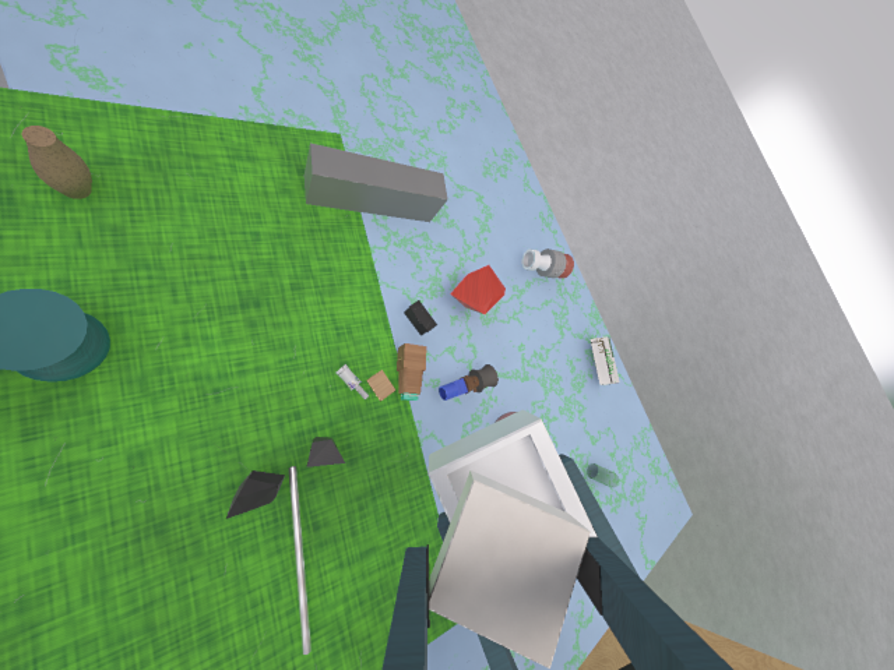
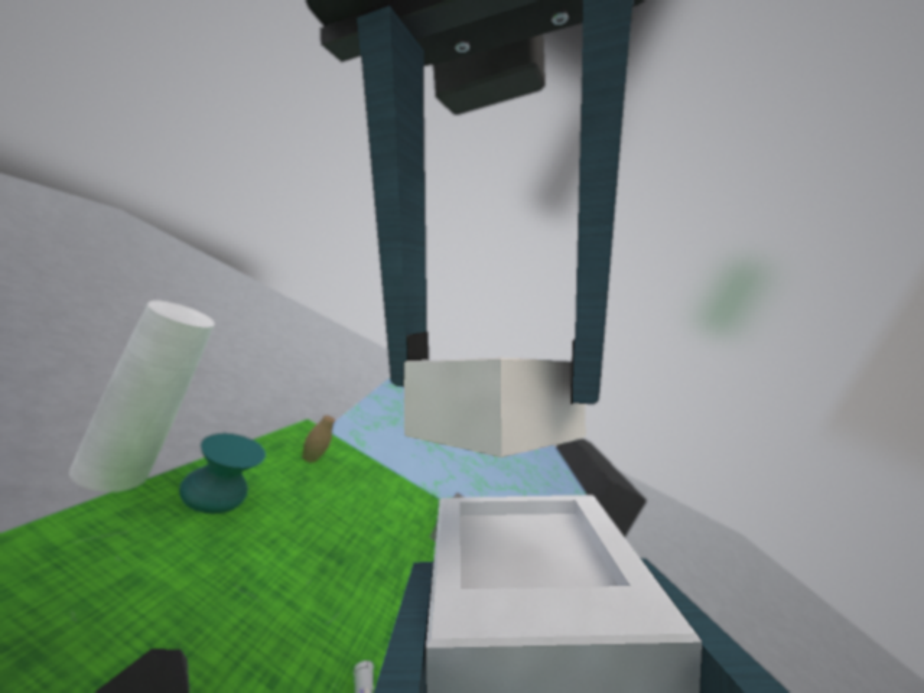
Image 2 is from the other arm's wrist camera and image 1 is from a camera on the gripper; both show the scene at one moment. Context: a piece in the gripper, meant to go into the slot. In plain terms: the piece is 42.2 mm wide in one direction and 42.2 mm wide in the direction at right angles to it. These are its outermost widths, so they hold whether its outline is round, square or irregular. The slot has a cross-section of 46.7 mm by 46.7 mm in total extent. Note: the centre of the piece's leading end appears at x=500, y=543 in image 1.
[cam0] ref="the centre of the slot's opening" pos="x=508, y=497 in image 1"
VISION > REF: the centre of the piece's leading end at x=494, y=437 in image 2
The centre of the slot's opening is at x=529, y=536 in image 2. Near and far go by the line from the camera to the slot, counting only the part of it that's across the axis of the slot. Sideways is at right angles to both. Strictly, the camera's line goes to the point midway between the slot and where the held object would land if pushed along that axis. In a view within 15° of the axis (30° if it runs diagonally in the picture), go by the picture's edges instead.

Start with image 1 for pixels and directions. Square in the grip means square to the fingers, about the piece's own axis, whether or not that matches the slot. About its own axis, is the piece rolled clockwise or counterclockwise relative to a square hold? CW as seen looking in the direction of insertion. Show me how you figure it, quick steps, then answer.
Across its leading end, its midline runs from x=452, y=521 to x=549, y=566
Square in the fingers, that would run from x=448, y=545 to x=552, y=541
So it's rolled about 25° clockwise
Final answer: Clockwise
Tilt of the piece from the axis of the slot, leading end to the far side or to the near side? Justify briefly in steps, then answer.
If it were straight, the piece would be seen about 27° from end-on
It's seen about 18° from end-on
Its rear end leans 27 - 18 = 9° to the near side, so its leading end points to the far side
Final answer: Far side
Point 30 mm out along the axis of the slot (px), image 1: x=523, y=525
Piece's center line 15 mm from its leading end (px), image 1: x=505, y=558
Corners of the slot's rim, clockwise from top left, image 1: x=446, y=474, x=530, y=434, x=570, y=520, x=486, y=563
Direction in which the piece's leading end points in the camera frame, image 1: [0.02, 0.23, 0.97]
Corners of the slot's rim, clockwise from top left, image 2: x=459, y=501, x=575, y=499, x=630, y=586, x=460, y=589
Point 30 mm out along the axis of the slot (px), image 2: x=529, y=449
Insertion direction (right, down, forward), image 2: [0.01, 1.00, 0.09]
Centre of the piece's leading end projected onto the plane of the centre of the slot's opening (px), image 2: x=494, y=536
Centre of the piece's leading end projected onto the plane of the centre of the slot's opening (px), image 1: x=487, y=508
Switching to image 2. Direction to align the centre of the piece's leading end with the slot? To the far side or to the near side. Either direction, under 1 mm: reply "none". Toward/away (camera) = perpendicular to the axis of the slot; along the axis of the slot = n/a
Far side
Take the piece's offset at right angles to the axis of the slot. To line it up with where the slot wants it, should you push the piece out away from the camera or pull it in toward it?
Push out
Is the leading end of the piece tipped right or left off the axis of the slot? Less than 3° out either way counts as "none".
none
